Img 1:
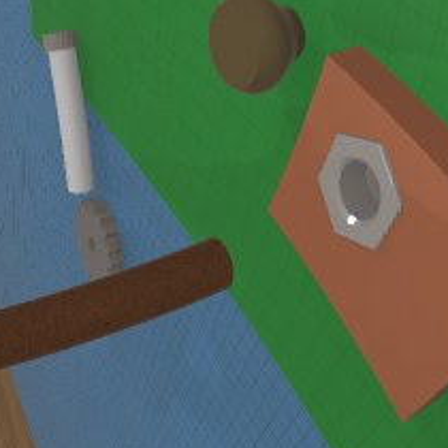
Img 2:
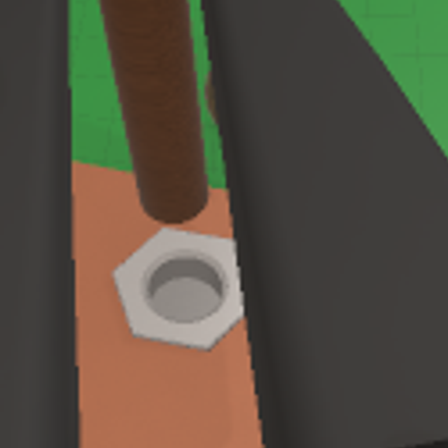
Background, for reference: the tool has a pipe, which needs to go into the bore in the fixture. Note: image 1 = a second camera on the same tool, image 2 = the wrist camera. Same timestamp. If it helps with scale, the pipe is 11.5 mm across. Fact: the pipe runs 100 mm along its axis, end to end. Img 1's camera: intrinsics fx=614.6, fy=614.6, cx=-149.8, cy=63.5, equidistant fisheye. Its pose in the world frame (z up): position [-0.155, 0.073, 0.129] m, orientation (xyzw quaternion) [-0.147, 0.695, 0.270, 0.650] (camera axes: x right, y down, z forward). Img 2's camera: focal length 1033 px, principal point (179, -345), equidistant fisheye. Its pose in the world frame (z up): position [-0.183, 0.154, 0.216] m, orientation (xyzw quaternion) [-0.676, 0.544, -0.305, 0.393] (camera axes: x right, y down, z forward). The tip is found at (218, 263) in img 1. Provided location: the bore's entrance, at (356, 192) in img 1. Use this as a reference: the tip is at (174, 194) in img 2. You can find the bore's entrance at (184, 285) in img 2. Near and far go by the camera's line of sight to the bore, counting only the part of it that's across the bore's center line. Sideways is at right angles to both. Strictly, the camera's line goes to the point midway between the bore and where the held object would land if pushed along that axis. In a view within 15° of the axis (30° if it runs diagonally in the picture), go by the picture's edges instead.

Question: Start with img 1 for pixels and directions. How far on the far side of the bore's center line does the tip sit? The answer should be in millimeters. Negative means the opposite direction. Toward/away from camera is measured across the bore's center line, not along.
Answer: -1.2

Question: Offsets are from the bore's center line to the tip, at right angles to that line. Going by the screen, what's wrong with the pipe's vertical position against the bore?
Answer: It's low

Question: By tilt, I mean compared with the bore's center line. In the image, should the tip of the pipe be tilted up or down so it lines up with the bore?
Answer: down

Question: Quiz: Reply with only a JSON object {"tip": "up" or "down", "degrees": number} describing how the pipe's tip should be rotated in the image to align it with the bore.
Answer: {"tip": "down", "degrees": 2}

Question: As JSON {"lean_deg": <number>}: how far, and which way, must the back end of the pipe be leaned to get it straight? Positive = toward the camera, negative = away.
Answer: {"lean_deg": 2}
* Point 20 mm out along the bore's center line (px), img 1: (299, 216)
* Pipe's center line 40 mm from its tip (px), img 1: (41, 327)
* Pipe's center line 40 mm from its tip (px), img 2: (152, 55)
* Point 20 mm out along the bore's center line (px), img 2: (183, 243)
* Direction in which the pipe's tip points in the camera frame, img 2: [0.07, 0.86, 0.51]
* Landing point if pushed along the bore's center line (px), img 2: (178, 299)
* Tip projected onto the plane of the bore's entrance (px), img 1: (363, 203)

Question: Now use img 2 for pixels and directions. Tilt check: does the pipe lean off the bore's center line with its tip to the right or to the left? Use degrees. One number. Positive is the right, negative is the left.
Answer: 3

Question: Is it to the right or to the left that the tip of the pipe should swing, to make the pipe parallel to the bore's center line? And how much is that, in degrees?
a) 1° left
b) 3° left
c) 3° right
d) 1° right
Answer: b
